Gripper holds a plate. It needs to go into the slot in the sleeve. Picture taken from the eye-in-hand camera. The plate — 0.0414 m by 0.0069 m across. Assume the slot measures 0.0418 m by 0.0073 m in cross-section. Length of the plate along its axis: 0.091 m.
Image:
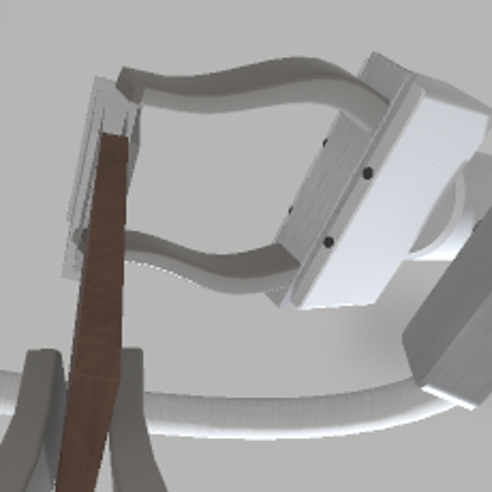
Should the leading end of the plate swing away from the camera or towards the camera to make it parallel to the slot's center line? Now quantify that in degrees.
1 degree away
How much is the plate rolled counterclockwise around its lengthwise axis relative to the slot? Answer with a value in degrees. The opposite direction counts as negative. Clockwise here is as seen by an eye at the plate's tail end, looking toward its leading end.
4
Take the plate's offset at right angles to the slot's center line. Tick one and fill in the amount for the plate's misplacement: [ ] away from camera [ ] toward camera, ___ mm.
Toward camera, 9.6 mm
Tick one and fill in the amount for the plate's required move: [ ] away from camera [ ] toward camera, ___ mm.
Away from camera, 9.6 mm
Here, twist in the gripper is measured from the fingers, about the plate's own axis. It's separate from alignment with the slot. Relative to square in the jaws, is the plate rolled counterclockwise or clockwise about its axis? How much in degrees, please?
12 degrees clockwise
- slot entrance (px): (97, 216)
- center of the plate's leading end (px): (103, 207)
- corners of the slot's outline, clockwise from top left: (100, 146), (126, 153), (95, 276), (73, 271)
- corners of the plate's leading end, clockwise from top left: (101, 131), (128, 137), (104, 272), (81, 268)
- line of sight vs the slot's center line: 28 degrees
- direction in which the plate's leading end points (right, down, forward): [-0.05, -0.69, 0.73]
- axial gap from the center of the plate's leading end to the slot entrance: 12.7 mm
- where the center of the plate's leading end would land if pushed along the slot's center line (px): (105, 187)
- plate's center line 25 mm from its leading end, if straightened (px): (99, 255)
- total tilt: 1 degree
